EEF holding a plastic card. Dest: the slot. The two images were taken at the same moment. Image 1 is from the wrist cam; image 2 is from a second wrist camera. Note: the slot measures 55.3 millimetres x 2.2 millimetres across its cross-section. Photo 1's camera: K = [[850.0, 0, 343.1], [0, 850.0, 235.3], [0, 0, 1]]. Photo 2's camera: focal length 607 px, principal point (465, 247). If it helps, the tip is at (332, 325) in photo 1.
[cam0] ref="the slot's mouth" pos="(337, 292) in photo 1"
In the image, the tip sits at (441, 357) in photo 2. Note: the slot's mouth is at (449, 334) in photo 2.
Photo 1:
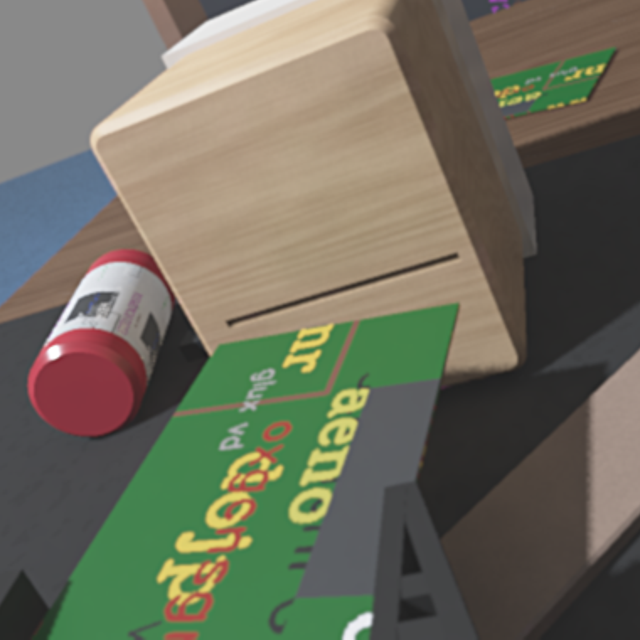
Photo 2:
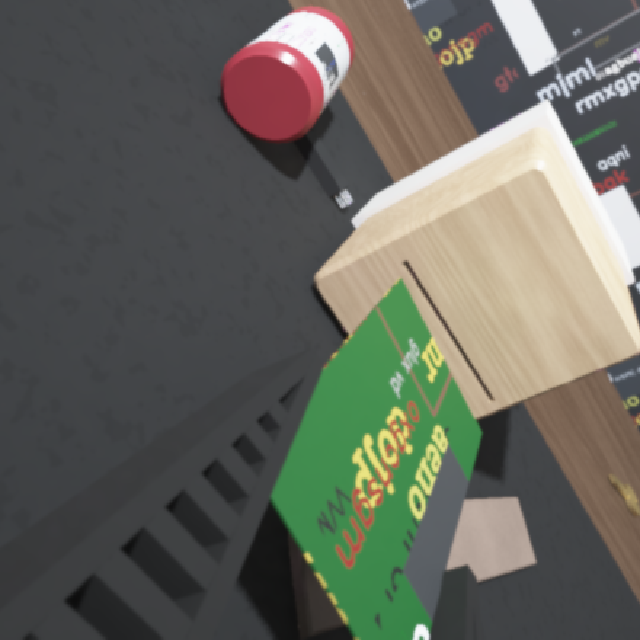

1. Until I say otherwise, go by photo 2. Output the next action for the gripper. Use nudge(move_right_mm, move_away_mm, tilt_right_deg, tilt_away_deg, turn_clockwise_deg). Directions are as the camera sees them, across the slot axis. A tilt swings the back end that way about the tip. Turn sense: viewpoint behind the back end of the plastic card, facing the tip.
nudge(0.3, -1.3, 4, 4, -3)
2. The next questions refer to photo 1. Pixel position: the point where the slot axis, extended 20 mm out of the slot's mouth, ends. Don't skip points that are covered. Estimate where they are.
(319, 344)
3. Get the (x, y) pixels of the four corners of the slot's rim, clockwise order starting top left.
(225, 320), (456, 252), (459, 261), (230, 328)
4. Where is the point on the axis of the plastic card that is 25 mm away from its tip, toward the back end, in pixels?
(296, 405)
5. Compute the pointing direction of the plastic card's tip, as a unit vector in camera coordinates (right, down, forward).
[0.25, -0.48, 0.84]
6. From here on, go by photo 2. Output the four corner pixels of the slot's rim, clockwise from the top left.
(401, 263), (407, 260), (495, 400), (489, 402)
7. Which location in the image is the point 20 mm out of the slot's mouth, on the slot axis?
(439, 368)
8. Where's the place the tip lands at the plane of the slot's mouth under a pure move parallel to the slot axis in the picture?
(448, 337)
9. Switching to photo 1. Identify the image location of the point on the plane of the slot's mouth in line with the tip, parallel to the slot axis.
(342, 295)
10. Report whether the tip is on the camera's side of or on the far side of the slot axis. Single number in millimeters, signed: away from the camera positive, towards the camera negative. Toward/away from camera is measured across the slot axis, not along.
0
